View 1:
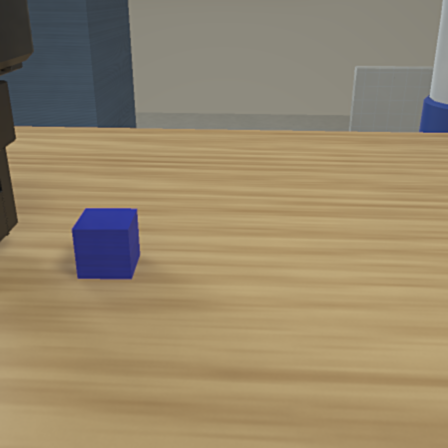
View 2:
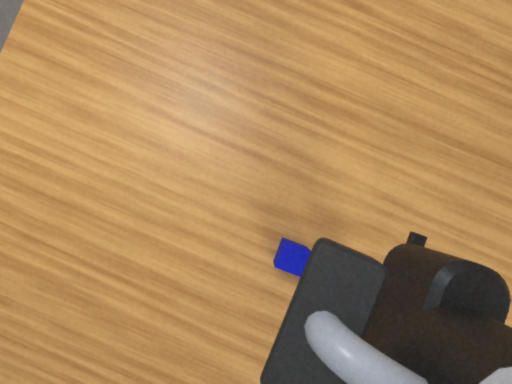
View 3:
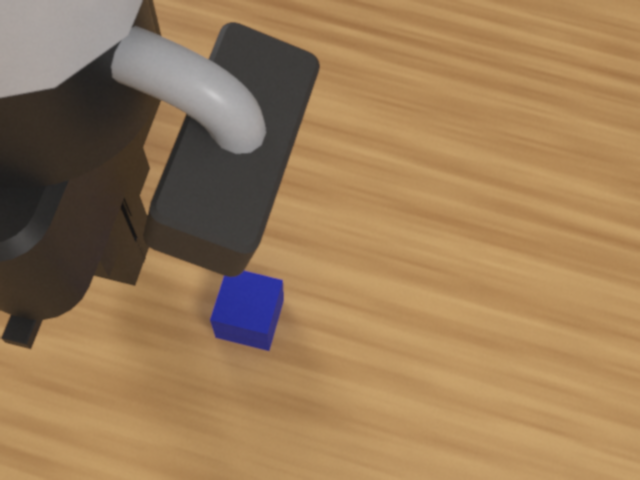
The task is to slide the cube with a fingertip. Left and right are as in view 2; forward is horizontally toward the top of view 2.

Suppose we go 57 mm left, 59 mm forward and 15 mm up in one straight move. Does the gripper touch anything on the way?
Yes
